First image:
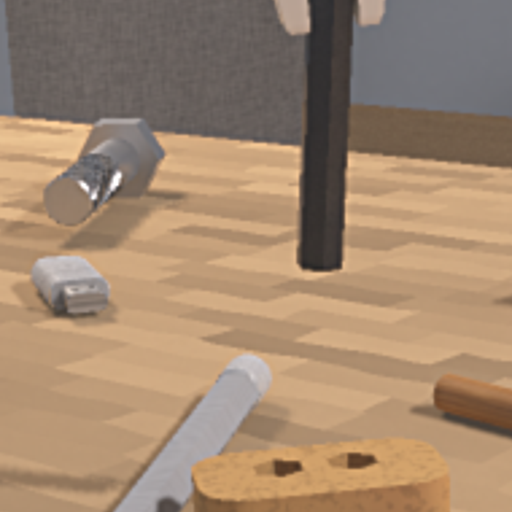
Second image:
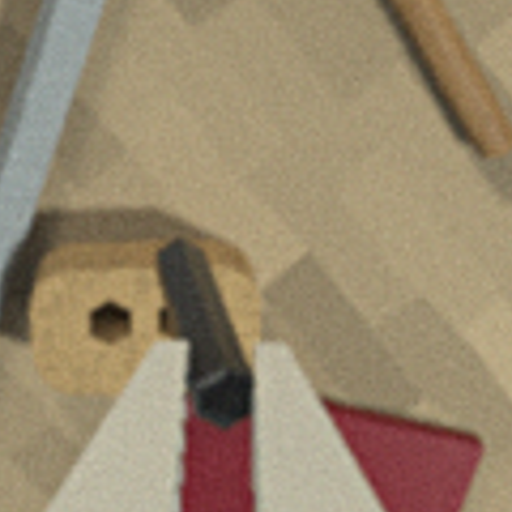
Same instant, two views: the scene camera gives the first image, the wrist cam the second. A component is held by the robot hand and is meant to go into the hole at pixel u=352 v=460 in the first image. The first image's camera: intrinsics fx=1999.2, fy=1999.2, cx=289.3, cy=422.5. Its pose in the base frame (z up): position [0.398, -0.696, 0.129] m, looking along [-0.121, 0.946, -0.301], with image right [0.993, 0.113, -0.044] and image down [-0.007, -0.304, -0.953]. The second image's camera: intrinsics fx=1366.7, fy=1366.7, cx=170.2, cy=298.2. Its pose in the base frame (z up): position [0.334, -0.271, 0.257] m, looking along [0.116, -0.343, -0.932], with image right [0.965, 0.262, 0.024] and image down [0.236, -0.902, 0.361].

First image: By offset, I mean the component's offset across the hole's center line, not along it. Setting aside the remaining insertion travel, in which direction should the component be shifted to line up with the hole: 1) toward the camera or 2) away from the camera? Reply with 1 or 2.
1

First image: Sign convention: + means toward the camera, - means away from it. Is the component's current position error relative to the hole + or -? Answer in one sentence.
The error is -.

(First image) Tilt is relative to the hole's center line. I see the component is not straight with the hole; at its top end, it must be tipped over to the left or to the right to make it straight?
It must be tipped to the left.

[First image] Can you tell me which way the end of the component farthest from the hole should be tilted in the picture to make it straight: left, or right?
Left

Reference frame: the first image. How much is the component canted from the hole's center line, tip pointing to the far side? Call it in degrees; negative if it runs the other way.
-1
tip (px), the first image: (319, 268)
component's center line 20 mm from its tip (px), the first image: (323, 158)
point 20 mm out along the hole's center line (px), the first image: (348, 351)
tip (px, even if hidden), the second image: (179, 261)
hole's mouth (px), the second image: (179, 320)
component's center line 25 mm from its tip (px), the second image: (198, 317)
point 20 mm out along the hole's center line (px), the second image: (183, 363)
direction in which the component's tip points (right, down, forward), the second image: [-0.10, -0.36, 0.93]
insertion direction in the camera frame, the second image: [-0.02, -0.36, 0.93]
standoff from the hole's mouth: 29.7 mm
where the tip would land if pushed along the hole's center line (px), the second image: (174, 207)
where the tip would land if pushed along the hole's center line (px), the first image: (325, 423)

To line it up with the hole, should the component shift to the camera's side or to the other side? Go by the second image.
the other side

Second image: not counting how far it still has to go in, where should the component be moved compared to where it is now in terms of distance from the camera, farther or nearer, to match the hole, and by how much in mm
farther, 22.6 mm
